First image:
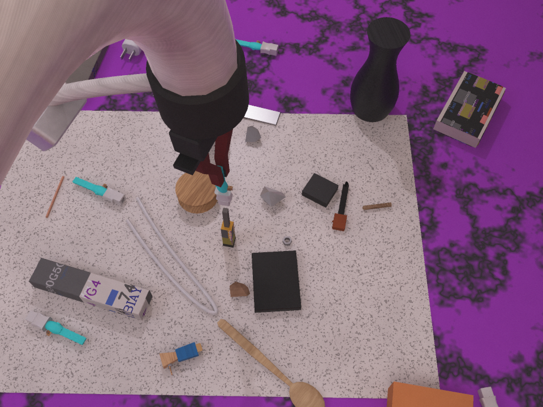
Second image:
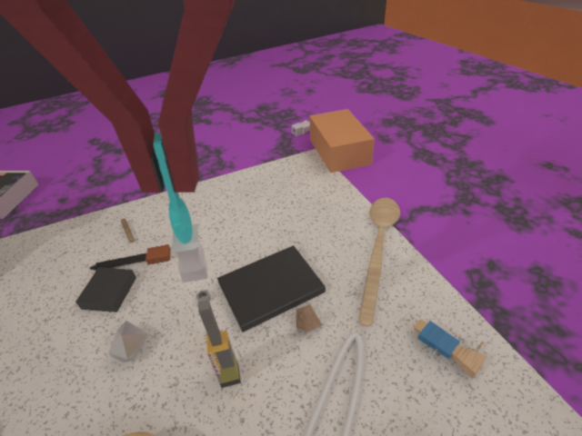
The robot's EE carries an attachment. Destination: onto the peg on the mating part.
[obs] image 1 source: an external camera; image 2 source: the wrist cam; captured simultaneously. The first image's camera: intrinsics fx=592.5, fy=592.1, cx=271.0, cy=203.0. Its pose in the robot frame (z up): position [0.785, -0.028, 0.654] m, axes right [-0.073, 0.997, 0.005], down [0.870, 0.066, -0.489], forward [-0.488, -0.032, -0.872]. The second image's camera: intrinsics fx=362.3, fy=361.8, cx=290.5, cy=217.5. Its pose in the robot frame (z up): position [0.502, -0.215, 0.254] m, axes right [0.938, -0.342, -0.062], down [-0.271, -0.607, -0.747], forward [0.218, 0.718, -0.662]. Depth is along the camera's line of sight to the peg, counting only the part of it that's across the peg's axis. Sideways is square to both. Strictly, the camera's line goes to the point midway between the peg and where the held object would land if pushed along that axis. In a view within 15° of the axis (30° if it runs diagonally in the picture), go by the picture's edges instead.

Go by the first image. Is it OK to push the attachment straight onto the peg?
Not yet. Swing the attachment's tail end 2° to the right and 3° away from the viewer, pivoting on its bottom. Shift the attachment 1 mm to the left and 2 mm away from the viewer. Then guide it straight on.
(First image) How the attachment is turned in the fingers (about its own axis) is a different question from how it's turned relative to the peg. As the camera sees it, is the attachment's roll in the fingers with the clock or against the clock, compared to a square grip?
against the clock
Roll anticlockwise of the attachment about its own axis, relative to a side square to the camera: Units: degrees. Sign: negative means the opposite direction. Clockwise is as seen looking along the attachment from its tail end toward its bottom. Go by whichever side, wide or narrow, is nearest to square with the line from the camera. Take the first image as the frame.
-25
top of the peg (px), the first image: (225, 210)
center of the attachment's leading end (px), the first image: (225, 200)
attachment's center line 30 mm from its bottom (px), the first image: (222, 187)
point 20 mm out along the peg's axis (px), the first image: (224, 200)
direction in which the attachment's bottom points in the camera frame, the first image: [0.03, 0.44, 0.90]
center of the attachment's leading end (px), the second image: (194, 271)
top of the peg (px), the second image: (203, 305)
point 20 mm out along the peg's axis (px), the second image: (193, 280)
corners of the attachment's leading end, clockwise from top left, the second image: (182, 264), (206, 260), (207, 279), (182, 283)
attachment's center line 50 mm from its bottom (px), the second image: (171, 185)
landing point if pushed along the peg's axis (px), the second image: (205, 301)
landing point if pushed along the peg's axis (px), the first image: (226, 211)
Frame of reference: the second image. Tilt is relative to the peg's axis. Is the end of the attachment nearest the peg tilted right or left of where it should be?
left
